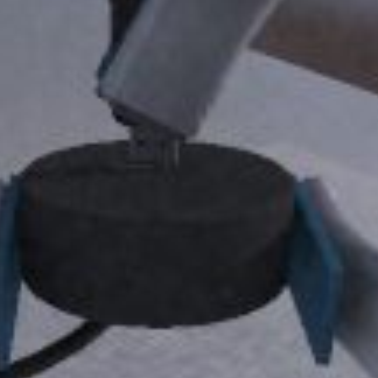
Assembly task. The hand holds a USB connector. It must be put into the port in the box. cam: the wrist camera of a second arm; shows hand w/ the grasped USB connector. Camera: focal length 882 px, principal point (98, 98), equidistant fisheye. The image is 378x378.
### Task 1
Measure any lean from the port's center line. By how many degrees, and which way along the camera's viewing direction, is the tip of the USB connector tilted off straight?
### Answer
9° away from the camera
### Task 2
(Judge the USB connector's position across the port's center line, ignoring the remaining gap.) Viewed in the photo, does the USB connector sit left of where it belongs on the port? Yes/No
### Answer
No
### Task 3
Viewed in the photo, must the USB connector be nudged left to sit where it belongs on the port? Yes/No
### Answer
Yes
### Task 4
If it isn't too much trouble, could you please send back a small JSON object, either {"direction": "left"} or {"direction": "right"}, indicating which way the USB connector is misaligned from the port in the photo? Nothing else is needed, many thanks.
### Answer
{"direction": "right"}
